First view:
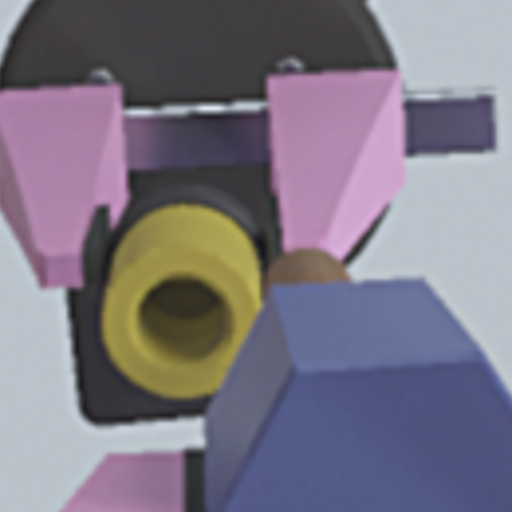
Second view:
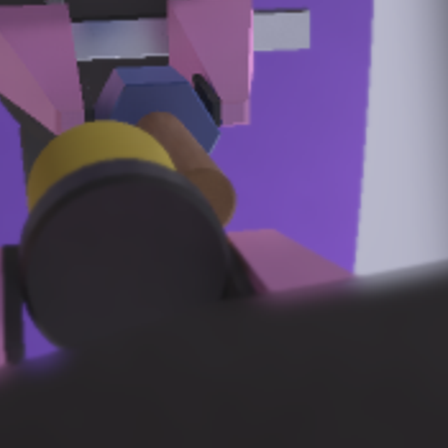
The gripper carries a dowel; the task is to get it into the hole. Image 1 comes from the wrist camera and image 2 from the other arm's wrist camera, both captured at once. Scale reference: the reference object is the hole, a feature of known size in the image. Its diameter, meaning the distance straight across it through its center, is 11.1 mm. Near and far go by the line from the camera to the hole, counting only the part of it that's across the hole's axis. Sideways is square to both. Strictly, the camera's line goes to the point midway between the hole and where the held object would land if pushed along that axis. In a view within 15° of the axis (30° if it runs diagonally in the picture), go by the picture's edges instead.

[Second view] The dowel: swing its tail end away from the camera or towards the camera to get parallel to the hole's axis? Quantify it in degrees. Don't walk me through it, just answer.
Towards, 6.1°

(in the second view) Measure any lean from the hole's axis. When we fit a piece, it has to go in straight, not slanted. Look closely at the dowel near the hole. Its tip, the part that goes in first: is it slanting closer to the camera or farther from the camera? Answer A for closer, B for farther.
A

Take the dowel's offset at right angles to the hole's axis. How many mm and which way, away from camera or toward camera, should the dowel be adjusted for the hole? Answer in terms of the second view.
11 mm toward the camera.

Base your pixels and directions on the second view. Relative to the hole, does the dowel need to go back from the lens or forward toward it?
Forward toward the lens, 11 mm.

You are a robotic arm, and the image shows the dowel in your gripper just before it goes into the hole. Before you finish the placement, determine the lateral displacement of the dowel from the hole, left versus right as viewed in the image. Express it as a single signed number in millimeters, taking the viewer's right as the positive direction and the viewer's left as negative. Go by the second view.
+12 mm

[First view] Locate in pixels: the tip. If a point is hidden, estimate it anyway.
(307,290)

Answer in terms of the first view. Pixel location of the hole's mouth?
(181,323)

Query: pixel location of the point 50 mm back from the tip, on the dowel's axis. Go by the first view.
(348,396)

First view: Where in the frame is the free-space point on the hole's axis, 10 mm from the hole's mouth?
(178,349)

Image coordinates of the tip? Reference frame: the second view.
(202,203)

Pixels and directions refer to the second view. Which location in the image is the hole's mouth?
(102,192)

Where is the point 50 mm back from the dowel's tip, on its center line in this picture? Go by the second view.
(161,141)

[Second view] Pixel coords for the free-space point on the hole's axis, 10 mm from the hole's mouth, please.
(95,168)

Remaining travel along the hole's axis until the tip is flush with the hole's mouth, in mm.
11 mm

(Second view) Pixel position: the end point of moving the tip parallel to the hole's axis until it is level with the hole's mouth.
(216,230)

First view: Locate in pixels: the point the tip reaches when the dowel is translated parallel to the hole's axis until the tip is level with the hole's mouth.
(303,266)
